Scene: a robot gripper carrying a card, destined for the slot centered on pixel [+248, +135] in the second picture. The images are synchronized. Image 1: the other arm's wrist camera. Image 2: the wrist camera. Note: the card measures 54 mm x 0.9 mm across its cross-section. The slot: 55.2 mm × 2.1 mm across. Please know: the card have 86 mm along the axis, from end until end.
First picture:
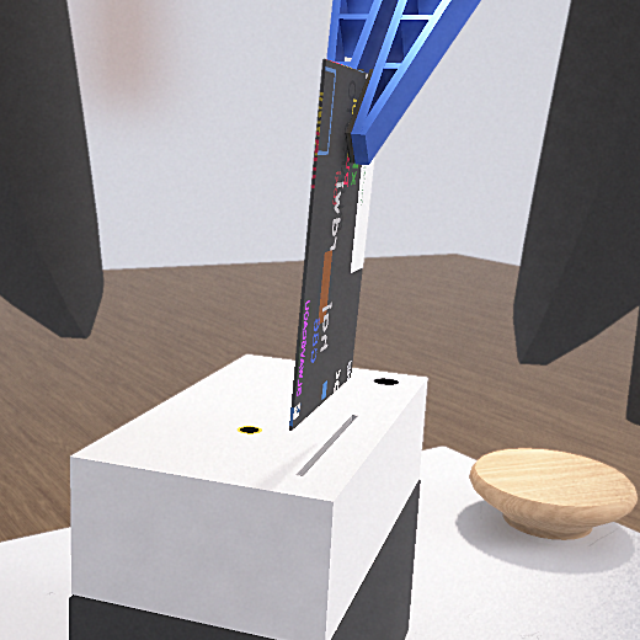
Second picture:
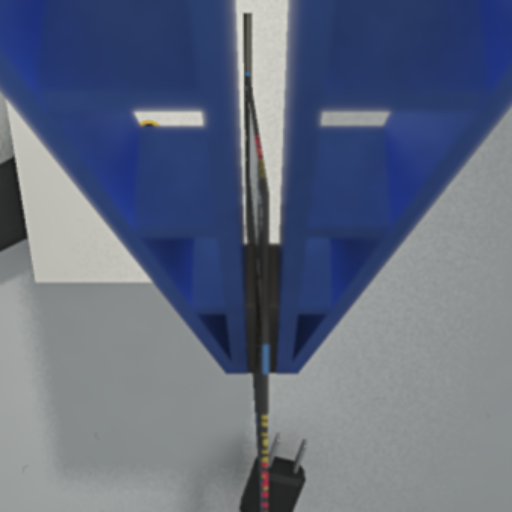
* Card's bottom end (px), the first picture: (323, 401)
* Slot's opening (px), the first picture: (330, 442)
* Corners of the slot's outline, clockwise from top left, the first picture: (351, 414), (358, 415), (303, 476), (295, 474)
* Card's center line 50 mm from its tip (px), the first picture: (341, 215)
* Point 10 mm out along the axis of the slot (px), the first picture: (332, 408)
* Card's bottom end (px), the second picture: (248, 191)
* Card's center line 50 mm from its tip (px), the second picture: (256, 277)
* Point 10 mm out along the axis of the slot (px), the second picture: (248, 145)
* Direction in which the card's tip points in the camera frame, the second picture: [-0.04, -0.50, 0.86]
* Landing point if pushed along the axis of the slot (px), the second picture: (249, 173)
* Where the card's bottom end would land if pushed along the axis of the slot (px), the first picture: (320, 453)

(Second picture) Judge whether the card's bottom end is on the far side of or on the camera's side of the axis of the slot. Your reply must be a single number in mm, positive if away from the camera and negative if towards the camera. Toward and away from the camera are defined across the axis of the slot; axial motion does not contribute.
9.5

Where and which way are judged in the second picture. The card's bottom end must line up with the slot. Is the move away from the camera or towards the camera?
Towards

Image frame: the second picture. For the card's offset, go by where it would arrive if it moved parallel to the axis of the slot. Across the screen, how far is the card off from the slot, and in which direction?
0.6 mm to the right

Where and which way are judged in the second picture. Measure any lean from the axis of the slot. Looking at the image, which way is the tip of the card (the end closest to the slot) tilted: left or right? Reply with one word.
left

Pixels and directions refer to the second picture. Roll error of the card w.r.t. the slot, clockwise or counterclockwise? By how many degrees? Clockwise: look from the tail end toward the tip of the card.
0°

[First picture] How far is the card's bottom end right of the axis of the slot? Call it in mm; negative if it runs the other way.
-2.5

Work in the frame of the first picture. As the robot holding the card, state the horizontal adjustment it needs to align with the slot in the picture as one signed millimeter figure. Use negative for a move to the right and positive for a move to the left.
-2.5 mm
